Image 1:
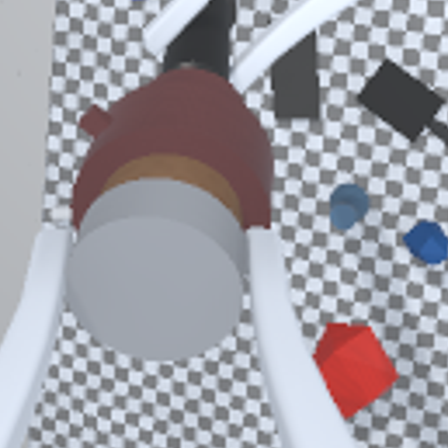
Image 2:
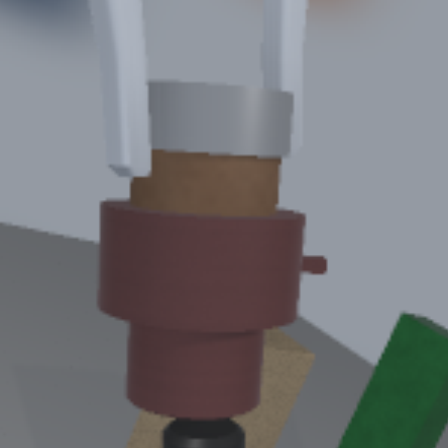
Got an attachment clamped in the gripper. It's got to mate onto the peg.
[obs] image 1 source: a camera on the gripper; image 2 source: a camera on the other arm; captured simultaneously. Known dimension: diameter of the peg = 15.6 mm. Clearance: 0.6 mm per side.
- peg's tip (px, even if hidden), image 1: (192, 96)
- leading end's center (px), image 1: (191, 119)
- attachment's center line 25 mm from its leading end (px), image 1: (176, 185)
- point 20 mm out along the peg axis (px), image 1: (187, 145)
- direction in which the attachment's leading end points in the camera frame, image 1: [0.09, -0.41, 0.91]
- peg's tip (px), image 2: (203, 425)
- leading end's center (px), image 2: (193, 397)
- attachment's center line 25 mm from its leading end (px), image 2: (200, 263)
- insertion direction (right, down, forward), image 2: [-0.02, 0.97, 0.24]
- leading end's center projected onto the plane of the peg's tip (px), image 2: (192, 421)
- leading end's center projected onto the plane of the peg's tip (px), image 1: (192, 109)
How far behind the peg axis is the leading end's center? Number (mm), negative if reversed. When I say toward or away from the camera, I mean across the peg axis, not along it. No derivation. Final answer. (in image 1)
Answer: +3.0
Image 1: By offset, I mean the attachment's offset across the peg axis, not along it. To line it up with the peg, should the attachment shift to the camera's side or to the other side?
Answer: the camera's side
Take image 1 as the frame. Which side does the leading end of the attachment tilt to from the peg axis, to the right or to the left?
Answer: right
